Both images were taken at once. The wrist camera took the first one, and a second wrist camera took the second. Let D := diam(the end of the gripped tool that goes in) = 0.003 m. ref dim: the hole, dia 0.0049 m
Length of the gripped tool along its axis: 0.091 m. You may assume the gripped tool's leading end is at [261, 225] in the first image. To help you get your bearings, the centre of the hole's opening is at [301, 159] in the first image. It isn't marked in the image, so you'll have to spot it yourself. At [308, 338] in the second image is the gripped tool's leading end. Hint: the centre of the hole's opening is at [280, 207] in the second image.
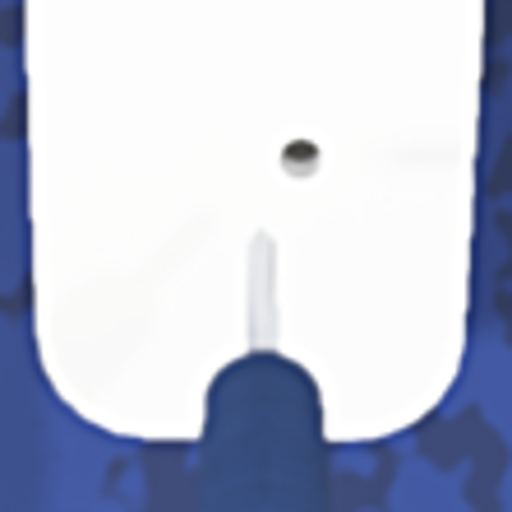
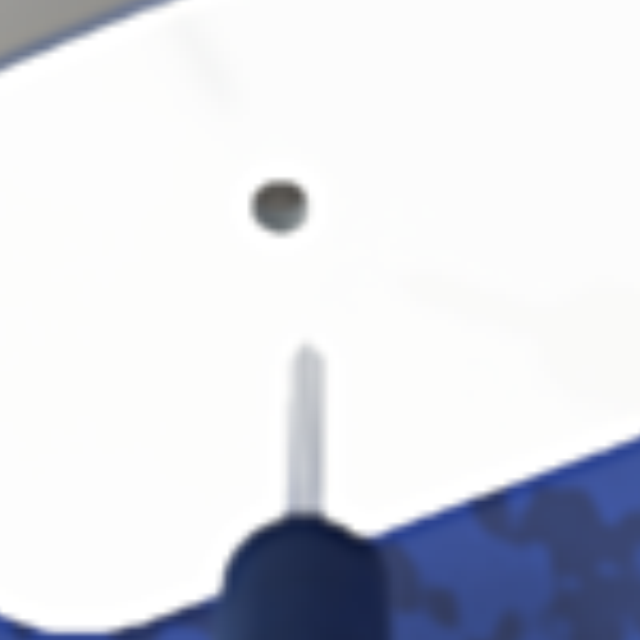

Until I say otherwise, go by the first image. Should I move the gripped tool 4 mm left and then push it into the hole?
No. That move goes the wrong way. Move the gripped tool 4 mm right. Then push it straight in.
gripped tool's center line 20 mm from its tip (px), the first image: [262, 321]
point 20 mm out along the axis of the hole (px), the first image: [304, 242]
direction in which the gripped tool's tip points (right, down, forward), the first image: [-0.01, -0.54, 0.84]
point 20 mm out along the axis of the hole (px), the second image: [277, 320]
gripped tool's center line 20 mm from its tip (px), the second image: [305, 470]
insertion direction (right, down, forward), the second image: [0.00, -0.55, 0.84]
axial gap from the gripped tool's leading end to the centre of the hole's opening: 15 mm
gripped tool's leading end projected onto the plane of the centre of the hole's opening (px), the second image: [308, 251]
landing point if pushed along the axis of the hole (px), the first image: [261, 163]
